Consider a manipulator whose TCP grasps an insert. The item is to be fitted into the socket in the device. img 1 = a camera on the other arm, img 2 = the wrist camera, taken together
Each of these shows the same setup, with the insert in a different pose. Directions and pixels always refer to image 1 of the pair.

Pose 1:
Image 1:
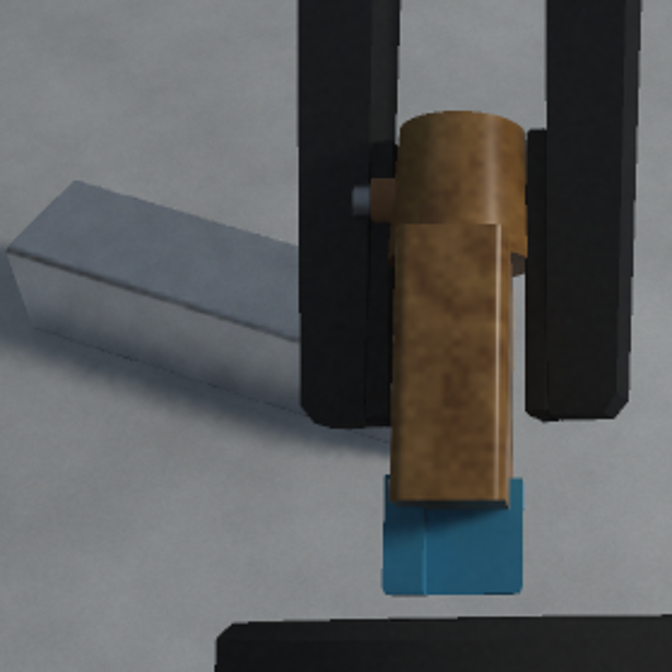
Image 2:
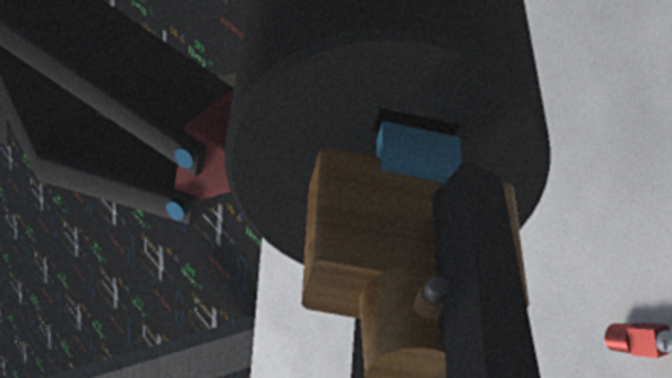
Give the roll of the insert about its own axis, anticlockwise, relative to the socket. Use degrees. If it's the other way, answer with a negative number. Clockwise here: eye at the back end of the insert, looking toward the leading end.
0
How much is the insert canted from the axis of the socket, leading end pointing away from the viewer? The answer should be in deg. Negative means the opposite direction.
0
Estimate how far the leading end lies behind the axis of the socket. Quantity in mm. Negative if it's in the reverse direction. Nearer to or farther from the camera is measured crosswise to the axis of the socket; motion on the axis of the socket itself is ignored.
0
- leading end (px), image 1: [455, 594]
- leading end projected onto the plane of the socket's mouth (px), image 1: [455, 619]
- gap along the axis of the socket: 2 mm

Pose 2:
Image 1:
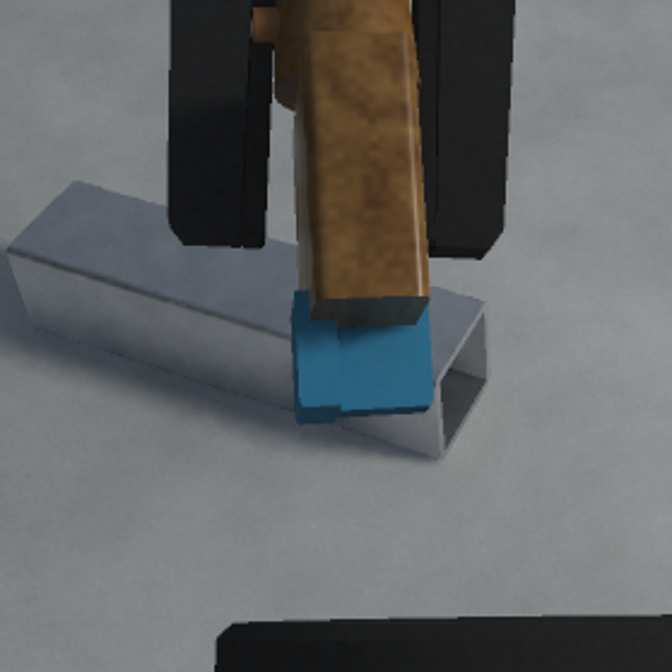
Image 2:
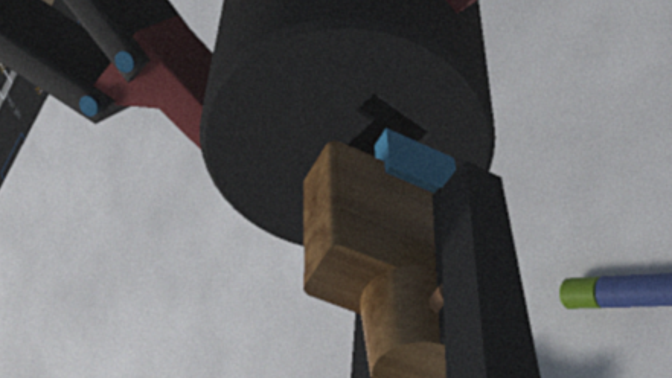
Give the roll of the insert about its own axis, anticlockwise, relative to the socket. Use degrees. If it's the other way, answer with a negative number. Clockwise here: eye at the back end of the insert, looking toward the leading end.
11
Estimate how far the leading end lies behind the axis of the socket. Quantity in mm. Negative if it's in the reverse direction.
-2
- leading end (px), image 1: [365, 412]
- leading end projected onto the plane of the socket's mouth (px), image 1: [359, 620]
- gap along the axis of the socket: 20 mm

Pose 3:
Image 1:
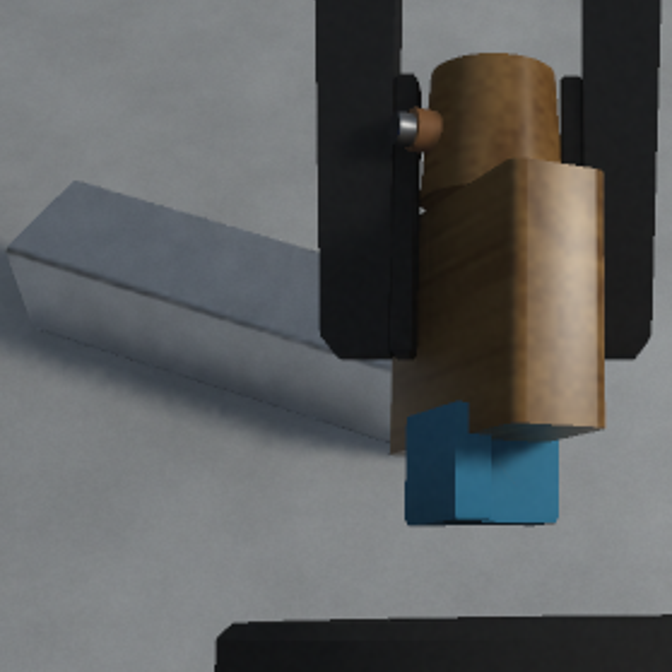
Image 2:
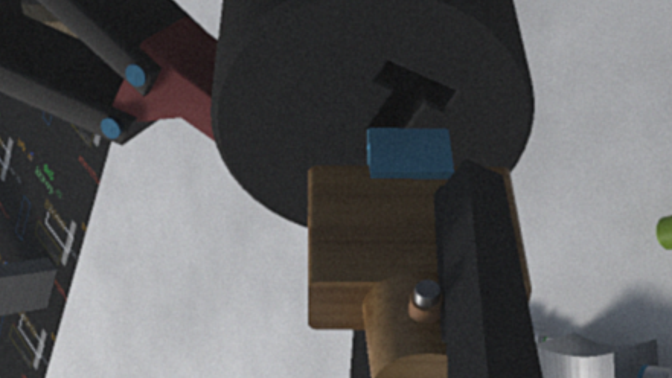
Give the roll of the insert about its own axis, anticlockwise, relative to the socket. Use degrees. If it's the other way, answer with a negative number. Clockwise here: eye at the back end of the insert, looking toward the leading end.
27
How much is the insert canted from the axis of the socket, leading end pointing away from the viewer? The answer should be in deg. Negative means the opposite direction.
0
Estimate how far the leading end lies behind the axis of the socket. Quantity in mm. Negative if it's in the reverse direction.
2
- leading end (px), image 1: [489, 523]
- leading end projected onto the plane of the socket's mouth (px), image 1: [488, 618]
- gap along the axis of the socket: 9 mm

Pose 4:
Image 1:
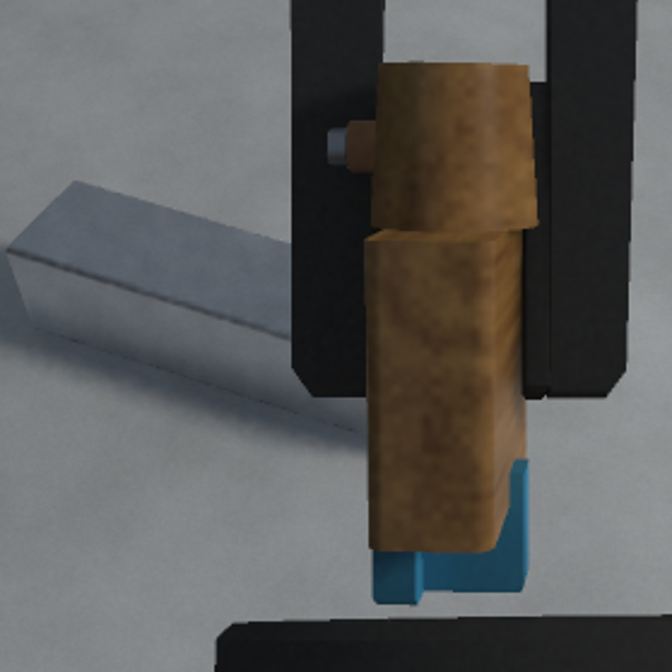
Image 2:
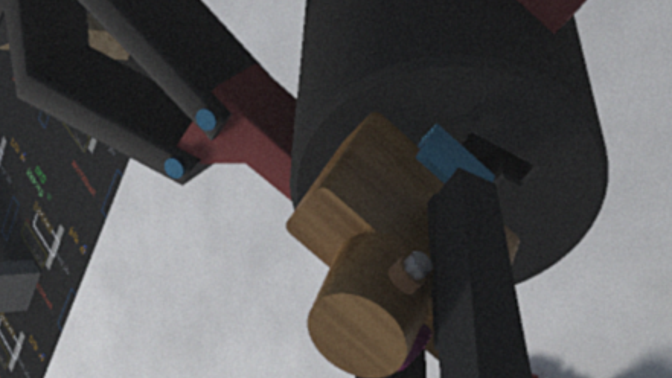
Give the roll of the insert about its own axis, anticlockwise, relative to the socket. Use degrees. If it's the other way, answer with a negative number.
-4
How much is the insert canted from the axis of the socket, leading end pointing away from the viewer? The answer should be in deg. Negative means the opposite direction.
20
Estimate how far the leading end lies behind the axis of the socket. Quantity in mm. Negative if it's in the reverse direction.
-8
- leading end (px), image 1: [456, 582]
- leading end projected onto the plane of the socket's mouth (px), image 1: [455, 620]
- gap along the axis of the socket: 3 mm

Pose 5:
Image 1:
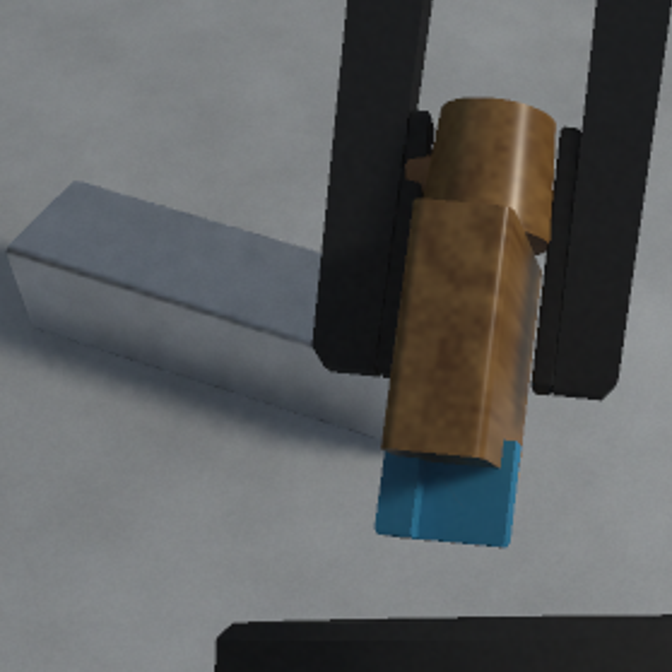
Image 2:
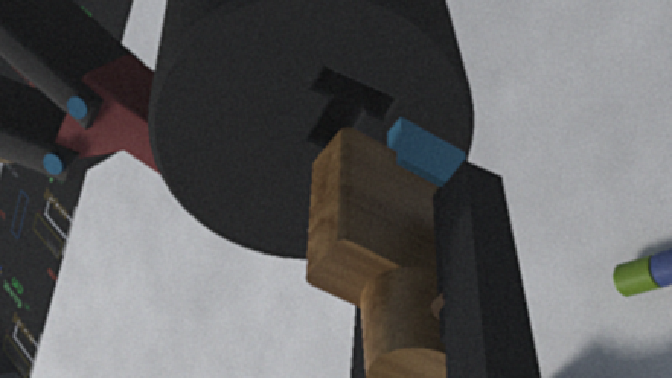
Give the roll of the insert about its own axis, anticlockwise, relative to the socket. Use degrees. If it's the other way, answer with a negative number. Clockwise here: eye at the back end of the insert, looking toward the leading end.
-5
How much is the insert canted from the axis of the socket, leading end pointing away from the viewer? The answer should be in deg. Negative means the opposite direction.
2
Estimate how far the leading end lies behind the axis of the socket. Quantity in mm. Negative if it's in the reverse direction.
11
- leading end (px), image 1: [446, 541]
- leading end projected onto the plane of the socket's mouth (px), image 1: [445, 618]
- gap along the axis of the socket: 8 mm
